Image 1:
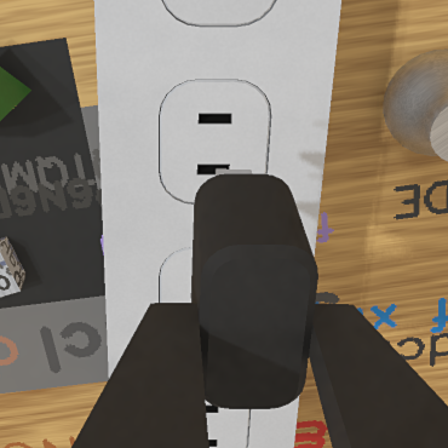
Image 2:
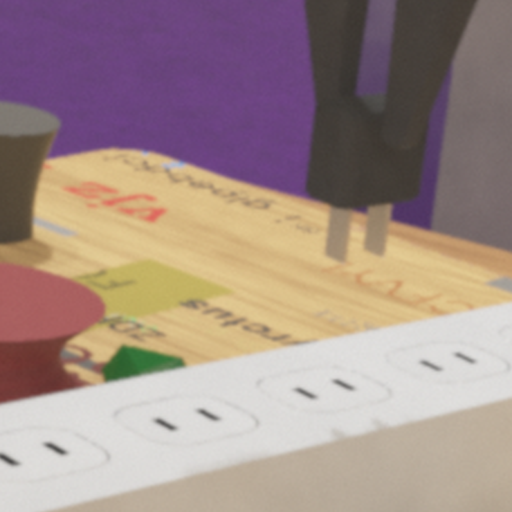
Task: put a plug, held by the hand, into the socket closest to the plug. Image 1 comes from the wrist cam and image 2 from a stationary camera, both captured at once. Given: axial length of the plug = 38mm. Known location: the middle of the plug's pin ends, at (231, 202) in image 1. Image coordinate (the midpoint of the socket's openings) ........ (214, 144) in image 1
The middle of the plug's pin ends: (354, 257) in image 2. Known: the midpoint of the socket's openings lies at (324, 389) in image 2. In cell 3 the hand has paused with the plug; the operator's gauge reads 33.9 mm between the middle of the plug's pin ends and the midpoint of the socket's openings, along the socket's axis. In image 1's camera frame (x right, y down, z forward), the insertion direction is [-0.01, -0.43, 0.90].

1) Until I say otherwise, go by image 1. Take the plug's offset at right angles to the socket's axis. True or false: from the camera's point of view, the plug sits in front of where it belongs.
True
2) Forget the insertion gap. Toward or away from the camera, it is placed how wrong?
Too much toward the camera
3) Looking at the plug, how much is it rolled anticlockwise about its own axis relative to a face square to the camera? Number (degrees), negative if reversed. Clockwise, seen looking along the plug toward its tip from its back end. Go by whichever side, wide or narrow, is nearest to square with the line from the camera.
-12
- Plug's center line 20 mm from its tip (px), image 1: (242, 263)
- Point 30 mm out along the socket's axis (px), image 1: (224, 209)
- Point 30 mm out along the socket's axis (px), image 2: (339, 273)
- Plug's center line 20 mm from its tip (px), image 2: (364, 177)
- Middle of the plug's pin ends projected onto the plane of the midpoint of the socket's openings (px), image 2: (337, 387)
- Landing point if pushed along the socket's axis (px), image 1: (218, 129)
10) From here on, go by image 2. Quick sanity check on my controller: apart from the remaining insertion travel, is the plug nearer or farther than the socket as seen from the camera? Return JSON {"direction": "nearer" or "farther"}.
{"direction": "farther"}
